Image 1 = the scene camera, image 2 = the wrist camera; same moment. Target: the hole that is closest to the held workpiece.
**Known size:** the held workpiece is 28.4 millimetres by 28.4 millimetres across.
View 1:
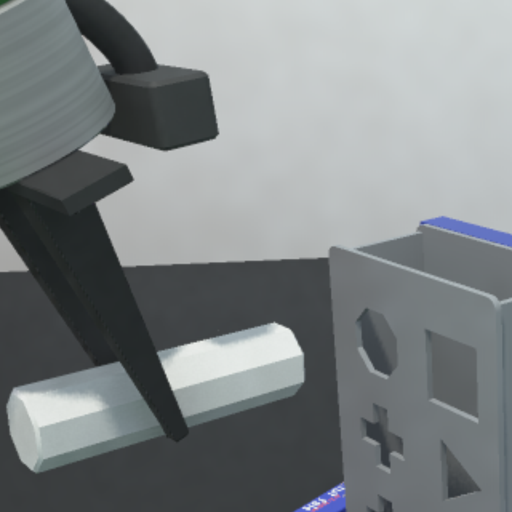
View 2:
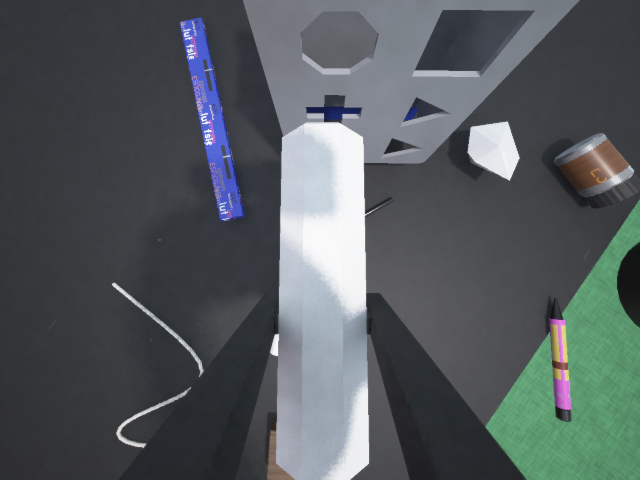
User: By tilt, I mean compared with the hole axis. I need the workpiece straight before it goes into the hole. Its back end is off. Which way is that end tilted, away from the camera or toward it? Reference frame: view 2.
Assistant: Toward the camera.
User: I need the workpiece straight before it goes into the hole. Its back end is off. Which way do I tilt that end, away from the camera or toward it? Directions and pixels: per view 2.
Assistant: Away from the camera.
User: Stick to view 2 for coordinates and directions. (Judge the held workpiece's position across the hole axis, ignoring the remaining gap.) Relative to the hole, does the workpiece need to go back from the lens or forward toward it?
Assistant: Back from the lens, 3 mm.
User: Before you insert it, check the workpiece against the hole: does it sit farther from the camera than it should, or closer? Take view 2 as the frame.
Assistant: Closer
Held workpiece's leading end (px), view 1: (286, 358)
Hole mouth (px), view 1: (376, 343)
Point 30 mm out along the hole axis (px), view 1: (317, 361)
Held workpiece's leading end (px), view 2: (322, 142)
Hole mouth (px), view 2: (338, 47)
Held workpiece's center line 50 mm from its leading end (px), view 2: (322, 277)
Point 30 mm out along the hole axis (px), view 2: (338, 119)
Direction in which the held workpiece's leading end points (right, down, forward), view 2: [0.00, -0.99, 0.11]
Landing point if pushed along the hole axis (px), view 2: (323, 40)
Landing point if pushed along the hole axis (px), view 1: (367, 333)
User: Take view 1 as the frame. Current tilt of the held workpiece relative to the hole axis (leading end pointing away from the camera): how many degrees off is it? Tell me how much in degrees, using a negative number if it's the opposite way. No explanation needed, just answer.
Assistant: 1
